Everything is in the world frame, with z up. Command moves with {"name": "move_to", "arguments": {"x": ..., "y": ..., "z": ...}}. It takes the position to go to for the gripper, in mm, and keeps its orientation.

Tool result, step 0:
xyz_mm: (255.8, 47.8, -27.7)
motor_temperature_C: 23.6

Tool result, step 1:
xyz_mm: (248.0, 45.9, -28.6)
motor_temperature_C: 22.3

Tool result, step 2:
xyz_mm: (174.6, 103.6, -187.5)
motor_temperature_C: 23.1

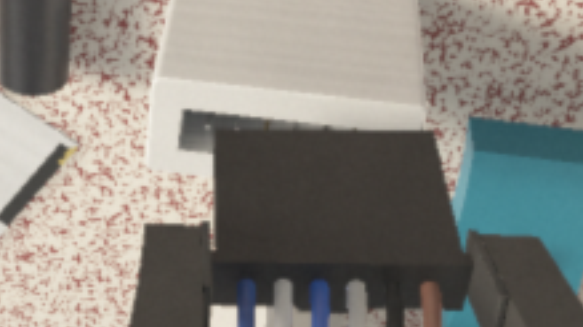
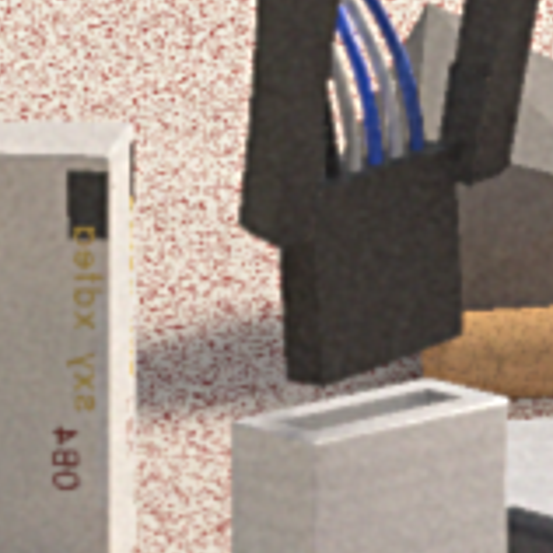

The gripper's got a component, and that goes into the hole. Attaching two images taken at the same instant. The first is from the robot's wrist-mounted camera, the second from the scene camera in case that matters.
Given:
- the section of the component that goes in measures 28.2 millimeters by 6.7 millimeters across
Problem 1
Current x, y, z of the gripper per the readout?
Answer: (174.6, 103.6, -187.5)
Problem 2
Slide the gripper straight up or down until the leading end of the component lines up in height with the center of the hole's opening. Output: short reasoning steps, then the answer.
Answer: Now at (174.6, 103.6, -187.5)
Move by (0.0, 0.0, -8.8)
x: 174.6 + 0.0 = 174.6
y: 103.6 + 0.0 = 103.6
z: -187.5 - 8.8 = -196.3
=> {"name": "move_to", "arguments": {"x": 174.6, "y": 103.6, "z": -196.3}}
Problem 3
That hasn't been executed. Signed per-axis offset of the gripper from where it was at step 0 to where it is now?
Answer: (-81.2, 55.8, -159.8)
